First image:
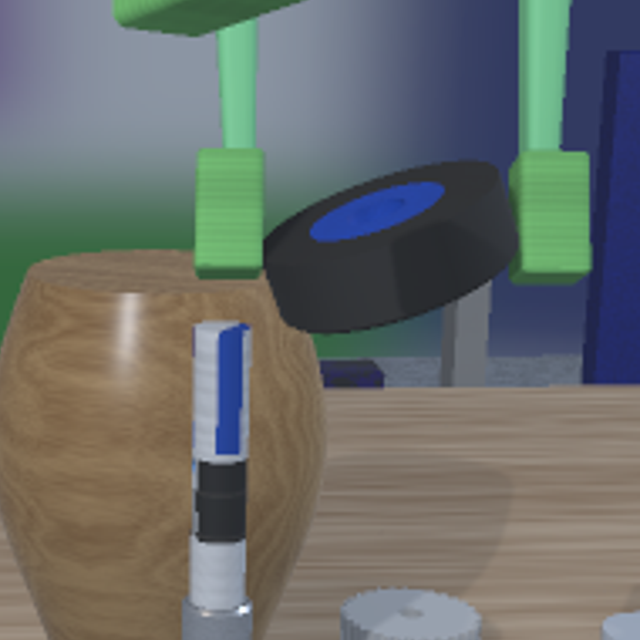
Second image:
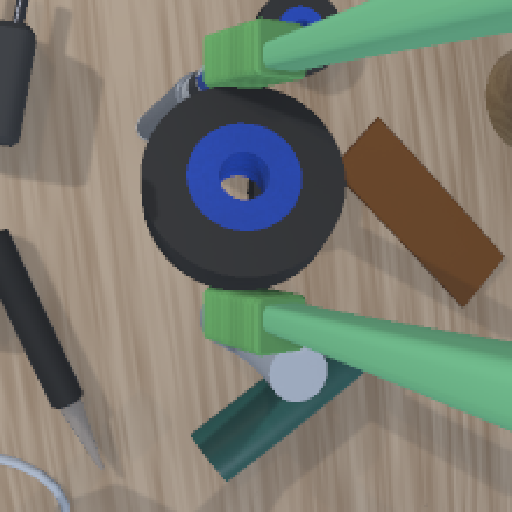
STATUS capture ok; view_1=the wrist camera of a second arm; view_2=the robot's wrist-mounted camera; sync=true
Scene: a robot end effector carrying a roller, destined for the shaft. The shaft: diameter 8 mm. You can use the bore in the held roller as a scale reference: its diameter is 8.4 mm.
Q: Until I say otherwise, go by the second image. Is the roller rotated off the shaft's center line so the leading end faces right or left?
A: right
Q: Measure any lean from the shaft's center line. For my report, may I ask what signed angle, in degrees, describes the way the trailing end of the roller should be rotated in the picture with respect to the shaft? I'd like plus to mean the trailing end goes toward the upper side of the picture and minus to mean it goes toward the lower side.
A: -21°
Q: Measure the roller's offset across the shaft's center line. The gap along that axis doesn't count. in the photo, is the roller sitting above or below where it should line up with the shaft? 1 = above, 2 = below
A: 2
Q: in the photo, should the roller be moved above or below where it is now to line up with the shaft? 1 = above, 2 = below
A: 1
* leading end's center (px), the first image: (399, 280)
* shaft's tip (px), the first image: (222, 326)
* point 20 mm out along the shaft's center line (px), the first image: (225, 185)
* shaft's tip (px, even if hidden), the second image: (233, 66)
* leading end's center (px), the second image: (238, 198)
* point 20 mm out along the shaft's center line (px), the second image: (259, 48)
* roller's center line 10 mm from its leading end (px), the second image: (244, 177)
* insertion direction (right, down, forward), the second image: [-0.17, 0.00, 0.98]
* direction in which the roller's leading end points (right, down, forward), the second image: [-0.05, 0.36, 0.93]
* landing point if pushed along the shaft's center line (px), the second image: (230, 197)
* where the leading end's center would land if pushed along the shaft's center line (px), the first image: (397, 330)
